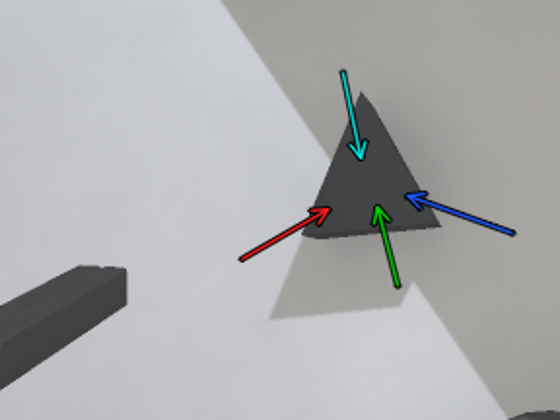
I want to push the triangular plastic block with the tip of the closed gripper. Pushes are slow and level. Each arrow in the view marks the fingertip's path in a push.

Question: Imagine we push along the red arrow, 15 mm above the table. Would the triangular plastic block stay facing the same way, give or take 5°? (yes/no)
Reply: no
